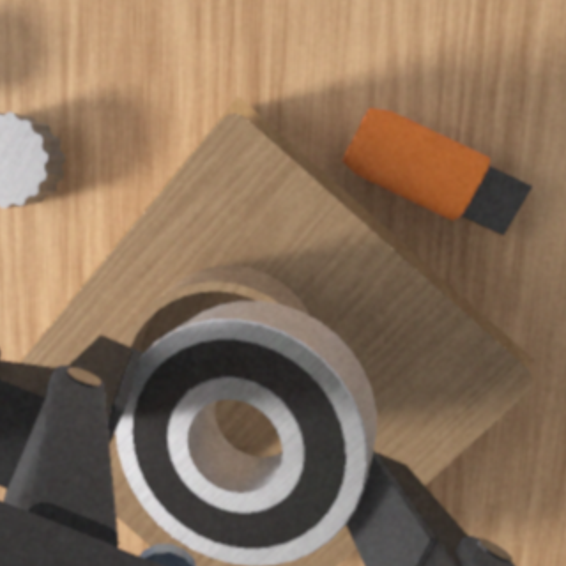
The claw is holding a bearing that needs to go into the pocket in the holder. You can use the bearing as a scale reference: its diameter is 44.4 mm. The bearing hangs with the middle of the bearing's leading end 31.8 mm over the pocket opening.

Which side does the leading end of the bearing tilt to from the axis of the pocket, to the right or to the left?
Right

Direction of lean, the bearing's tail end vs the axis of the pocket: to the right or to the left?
Left

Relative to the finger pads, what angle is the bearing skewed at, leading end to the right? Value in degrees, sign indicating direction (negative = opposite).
17

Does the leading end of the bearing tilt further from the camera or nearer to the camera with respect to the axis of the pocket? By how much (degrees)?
4° nearer

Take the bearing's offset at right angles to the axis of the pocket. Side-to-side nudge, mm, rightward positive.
-10.1 mm

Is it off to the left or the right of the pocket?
right

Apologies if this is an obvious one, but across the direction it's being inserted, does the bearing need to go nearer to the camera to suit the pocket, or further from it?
further

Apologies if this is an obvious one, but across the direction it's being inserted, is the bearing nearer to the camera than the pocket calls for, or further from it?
nearer
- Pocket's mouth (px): [216, 384]
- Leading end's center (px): [257, 415]
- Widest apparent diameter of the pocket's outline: 189 px
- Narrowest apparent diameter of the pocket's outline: 178 px
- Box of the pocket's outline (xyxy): [124, 291, 311, 471]
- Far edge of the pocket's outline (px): [190, 467]
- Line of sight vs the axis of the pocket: 18°
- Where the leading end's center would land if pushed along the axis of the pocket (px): [266, 369]
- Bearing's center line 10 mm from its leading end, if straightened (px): [253, 434]
